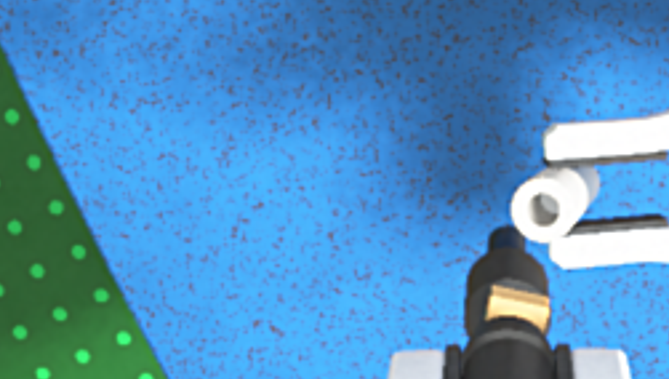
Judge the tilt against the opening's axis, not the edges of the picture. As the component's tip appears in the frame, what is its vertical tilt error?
Tip tilted up
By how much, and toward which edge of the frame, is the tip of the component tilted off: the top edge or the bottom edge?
11° toward the top edge
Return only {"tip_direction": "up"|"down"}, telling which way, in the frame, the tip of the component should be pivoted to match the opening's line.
{"tip_direction": "down"}
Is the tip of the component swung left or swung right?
It's swung left.
